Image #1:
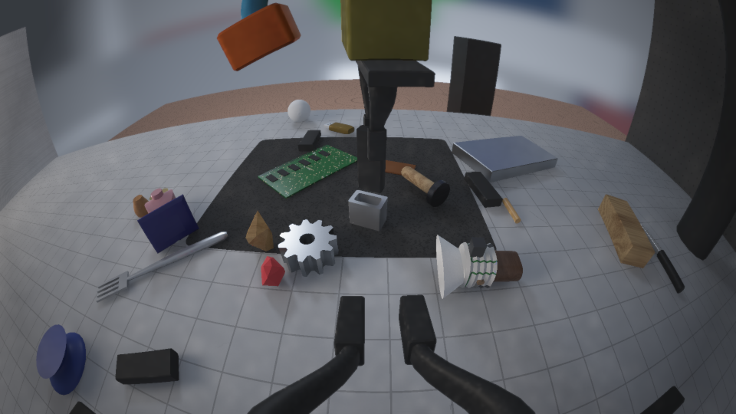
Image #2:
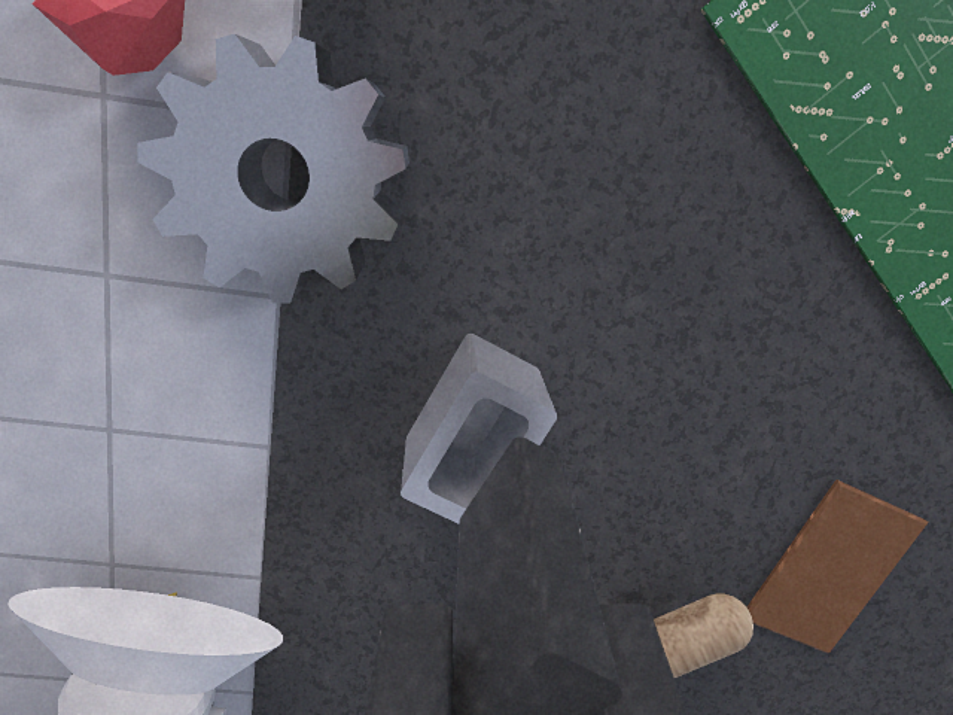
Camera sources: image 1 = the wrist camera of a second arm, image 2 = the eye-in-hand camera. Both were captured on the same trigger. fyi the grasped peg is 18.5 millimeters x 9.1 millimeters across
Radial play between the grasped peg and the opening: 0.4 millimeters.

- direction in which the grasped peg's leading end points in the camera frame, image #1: [0.00, 0.75, 0.66]

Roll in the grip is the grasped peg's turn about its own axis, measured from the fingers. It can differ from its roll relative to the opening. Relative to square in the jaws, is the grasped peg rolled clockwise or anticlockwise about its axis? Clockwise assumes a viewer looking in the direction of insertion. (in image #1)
clockwise
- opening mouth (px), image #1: (368, 199)
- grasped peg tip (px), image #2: (510, 493)
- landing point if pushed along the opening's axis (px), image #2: (506, 471)

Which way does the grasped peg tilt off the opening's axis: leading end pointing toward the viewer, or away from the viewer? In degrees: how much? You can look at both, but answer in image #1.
away, 3°

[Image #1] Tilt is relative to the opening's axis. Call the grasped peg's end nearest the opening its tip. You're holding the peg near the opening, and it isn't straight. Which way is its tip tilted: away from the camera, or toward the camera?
away
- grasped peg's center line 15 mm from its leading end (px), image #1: (371, 170)

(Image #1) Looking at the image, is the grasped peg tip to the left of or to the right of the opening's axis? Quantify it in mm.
right, 2.4 mm

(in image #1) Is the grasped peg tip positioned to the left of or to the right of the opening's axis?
right

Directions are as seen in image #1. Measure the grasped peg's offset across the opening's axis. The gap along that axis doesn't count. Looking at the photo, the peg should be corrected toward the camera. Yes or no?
Yes

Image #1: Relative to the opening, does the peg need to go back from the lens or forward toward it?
Forward toward the lens, 5.1 mm.
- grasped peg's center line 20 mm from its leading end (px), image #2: (517, 569)
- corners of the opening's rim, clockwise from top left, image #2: (480, 394), (533, 421), (475, 513), (423, 488)
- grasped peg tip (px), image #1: (371, 187)

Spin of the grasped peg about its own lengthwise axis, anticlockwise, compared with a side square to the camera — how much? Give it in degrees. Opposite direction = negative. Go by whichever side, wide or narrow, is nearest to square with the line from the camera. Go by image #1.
-23
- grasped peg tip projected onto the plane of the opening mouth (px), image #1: (371, 195)
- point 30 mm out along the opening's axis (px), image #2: (490, 563)
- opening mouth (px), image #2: (478, 455)

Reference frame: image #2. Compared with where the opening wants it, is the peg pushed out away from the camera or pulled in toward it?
Pushed out

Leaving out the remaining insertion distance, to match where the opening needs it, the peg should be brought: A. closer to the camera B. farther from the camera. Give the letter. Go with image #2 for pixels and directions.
A
